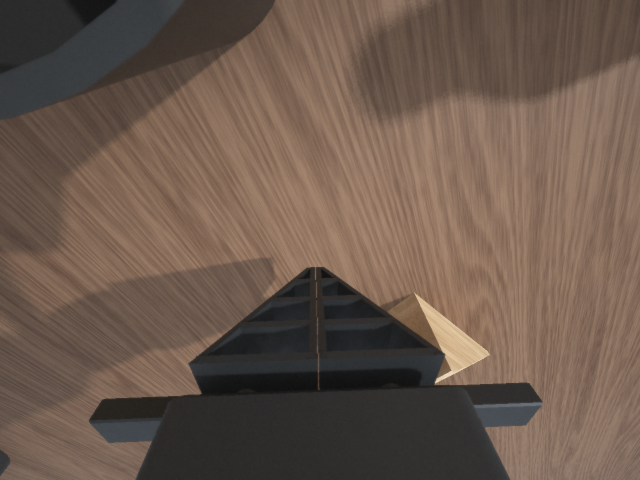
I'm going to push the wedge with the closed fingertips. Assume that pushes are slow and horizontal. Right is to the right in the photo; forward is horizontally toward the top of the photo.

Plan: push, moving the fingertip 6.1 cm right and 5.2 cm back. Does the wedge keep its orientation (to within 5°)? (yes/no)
yes

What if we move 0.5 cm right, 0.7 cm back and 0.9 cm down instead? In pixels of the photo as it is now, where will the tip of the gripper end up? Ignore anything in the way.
[325, 279]

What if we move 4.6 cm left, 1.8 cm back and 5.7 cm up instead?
[162, 456]

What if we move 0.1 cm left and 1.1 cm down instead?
[313, 265]

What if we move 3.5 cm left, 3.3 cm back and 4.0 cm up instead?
[226, 416]

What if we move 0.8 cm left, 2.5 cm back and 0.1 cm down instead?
[299, 317]

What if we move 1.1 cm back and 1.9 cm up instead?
[317, 333]
